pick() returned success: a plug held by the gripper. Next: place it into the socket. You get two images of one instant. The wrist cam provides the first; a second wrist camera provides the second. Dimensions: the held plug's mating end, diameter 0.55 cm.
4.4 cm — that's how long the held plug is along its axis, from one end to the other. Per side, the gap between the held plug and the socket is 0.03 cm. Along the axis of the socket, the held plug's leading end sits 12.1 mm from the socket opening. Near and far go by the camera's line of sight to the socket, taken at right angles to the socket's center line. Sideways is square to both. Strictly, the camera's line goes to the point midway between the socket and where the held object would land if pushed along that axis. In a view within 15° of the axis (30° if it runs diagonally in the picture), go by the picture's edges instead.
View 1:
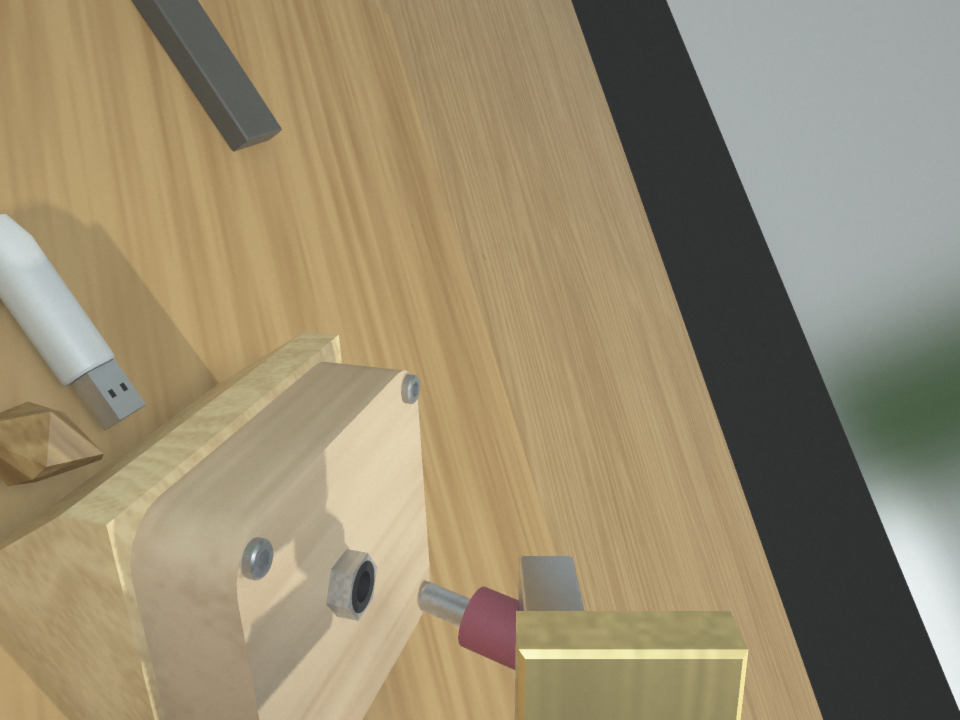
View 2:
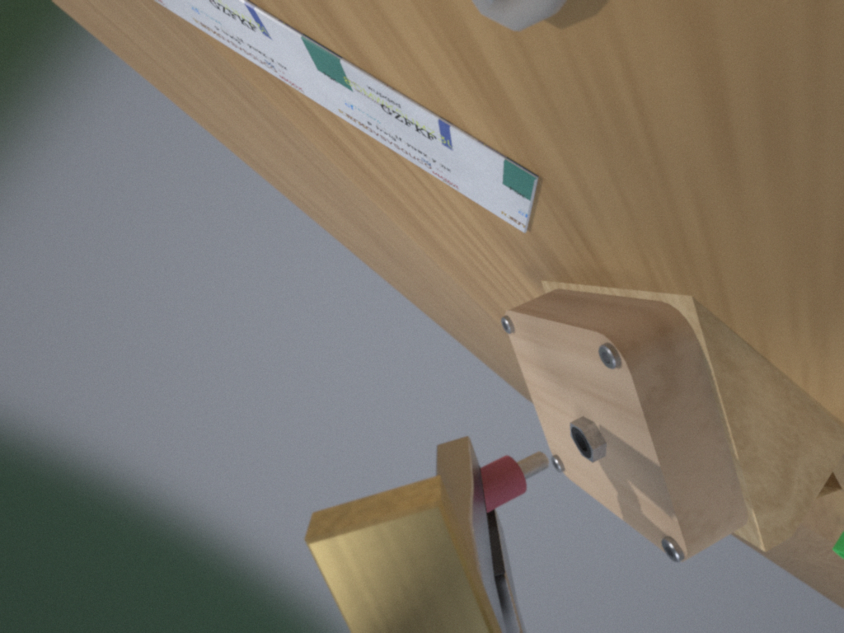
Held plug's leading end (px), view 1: (423, 594)
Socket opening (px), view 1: (363, 586)
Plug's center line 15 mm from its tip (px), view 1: (492, 624)
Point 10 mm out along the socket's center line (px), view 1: (411, 595)
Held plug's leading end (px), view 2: (544, 458)
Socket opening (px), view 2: (581, 442)
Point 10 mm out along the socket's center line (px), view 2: (552, 457)
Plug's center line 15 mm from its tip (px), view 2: (502, 480)
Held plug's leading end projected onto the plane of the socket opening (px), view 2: (579, 441)
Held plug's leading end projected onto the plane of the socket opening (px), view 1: (365, 584)

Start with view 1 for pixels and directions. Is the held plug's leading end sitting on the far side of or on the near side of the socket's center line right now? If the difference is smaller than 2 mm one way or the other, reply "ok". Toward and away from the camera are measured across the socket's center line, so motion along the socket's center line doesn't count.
ok

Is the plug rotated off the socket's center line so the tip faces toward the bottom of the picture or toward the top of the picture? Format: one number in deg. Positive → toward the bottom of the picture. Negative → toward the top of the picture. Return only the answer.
-11

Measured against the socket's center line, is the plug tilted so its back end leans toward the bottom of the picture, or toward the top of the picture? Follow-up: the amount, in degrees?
Down, 11°

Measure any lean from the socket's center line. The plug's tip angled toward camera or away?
away

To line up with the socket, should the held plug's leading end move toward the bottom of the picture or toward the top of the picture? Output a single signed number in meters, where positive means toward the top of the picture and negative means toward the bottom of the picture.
-0.001

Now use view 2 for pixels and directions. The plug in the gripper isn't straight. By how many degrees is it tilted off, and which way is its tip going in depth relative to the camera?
12°, tip away from the camera
